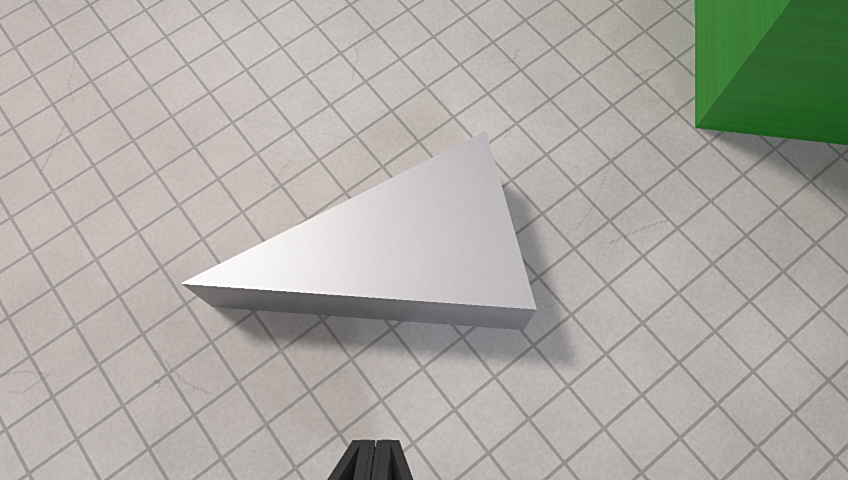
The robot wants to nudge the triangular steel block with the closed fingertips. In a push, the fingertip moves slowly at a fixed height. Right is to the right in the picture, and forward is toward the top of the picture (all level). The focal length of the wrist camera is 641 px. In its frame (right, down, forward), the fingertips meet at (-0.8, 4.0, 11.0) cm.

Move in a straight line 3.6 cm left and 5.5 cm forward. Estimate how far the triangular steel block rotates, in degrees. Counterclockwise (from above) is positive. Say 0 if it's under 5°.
-32

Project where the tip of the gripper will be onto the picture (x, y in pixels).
(204, 186)

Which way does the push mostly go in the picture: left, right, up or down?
up
